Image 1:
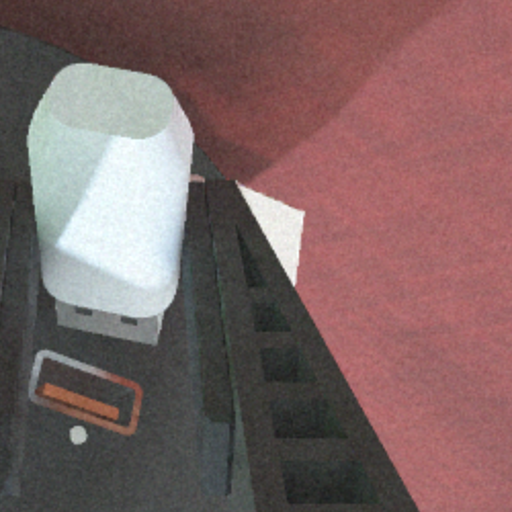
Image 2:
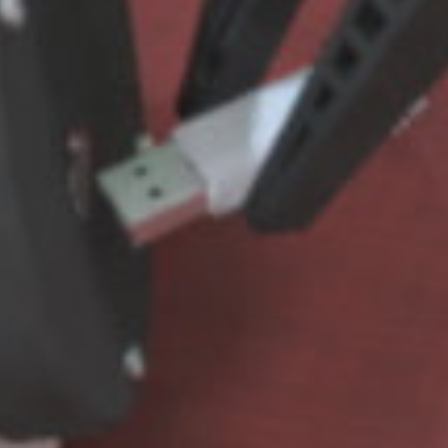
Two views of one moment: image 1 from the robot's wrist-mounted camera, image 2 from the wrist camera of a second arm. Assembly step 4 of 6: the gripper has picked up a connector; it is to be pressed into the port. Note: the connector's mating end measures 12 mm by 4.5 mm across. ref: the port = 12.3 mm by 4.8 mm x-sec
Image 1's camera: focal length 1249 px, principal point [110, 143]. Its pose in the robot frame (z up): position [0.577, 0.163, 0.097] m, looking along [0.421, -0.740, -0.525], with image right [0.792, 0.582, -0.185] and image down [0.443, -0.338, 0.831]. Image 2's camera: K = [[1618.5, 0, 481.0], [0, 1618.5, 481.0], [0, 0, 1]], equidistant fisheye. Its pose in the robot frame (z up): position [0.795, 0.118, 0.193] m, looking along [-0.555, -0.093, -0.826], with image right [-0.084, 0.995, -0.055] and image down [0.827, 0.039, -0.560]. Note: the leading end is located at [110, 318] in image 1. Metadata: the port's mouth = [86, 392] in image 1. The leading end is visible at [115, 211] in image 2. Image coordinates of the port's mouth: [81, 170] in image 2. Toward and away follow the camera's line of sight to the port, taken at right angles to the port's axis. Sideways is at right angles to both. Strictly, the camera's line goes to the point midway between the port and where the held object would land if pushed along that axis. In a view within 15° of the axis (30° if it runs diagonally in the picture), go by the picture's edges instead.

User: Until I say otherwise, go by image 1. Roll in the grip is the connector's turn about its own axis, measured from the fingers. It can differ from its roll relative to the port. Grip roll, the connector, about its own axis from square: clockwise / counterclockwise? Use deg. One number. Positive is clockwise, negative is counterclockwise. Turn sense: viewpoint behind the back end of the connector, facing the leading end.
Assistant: 13
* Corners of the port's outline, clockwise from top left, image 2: [80, 126], [88, 151], [82, 215], [73, 190]
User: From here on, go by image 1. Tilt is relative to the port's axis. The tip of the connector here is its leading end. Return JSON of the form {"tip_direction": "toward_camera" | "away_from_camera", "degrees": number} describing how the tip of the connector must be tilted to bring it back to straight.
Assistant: {"tip_direction": "toward_camera", "degrees": 18}
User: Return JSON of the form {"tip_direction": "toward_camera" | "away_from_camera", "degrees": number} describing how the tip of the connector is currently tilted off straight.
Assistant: {"tip_direction": "away_from_camera", "degrees": 18}
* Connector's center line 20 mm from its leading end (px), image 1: [110, 240]
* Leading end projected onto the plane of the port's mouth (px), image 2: [96, 214]
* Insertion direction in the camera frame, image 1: [-0.43, 0.41, 0.80]
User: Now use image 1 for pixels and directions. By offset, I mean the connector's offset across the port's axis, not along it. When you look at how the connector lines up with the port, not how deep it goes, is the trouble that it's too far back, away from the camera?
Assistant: Yes
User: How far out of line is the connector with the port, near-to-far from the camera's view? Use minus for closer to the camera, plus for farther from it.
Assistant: +6.5 mm
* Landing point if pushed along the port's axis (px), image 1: [100, 325]
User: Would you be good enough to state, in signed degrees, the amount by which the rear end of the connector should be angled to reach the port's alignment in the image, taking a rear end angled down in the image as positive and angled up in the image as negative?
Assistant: +19°
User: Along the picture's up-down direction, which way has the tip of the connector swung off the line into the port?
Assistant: Downward
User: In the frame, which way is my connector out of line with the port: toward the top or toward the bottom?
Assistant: top
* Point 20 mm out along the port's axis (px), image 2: [227, 150]
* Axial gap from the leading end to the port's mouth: 2.7 mm
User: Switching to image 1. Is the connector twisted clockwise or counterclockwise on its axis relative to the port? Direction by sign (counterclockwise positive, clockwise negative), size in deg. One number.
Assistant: -2
